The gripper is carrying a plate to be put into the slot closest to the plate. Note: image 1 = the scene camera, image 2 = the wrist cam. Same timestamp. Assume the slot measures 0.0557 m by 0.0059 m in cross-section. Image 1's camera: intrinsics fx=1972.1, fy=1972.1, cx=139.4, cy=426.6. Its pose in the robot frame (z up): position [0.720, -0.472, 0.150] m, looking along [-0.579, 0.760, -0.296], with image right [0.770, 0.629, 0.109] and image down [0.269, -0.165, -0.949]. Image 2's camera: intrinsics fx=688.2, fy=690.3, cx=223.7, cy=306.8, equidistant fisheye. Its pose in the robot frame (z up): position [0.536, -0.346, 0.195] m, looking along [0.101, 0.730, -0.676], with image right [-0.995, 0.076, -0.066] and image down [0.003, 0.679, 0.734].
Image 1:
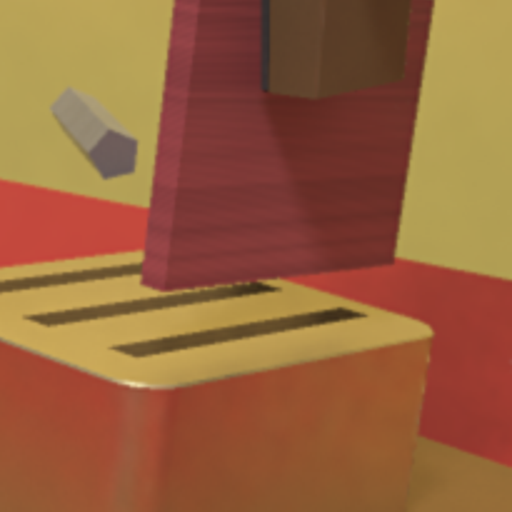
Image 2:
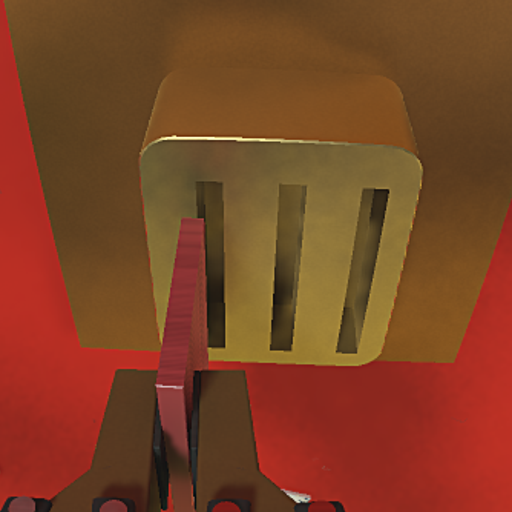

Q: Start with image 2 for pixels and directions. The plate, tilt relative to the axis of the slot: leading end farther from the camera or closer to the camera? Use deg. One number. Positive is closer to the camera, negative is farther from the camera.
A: 1

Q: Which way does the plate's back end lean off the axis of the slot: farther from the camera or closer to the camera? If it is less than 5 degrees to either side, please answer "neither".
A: neither

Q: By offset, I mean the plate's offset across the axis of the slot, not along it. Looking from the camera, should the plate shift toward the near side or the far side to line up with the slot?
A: Near side

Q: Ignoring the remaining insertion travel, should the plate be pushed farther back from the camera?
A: No.

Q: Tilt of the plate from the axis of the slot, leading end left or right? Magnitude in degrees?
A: 0 degrees
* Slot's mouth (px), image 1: [246, 330]
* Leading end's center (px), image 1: [274, 274]
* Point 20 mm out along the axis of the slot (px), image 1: [263, 201]
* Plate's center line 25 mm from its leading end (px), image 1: [297, 109]
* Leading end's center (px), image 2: [196, 306]
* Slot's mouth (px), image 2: [212, 274]
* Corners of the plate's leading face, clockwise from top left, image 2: [181, 216], [204, 217], [208, 375], [191, 374]
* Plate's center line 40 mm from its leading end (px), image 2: [179, 456]
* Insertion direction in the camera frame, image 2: [0.07, -0.73, 0.68]
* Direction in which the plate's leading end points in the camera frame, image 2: [0.06, -0.74, 0.67]
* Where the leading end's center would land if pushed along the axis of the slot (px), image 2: [200, 277]
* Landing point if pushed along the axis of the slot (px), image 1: [266, 334]
